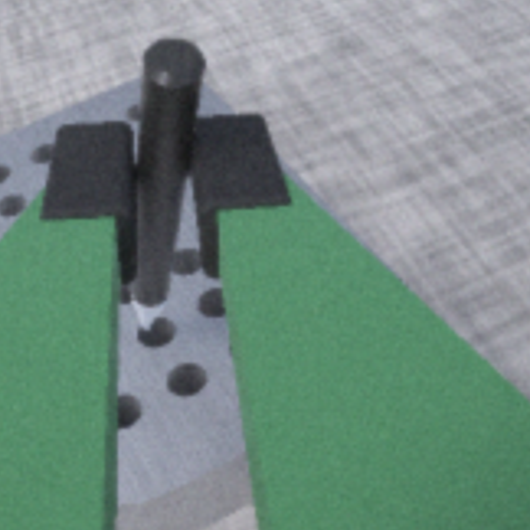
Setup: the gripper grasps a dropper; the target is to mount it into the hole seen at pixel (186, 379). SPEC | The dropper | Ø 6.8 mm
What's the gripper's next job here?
Tilt the dropper's upper end 8° left and 22° away from the camera, pivoting on its lower end. Move the dropper 4.4 mm right and 12.4 mm towards the camera. Then push it straight in.
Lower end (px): [145, 325]
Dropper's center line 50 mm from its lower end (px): [158, 207]
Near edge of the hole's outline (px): [192, 395]
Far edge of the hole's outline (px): [181, 363]
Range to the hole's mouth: 16.3 cm
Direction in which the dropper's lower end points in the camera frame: [-0.07, 0.57, 0.82]
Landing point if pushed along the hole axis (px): [149, 337]
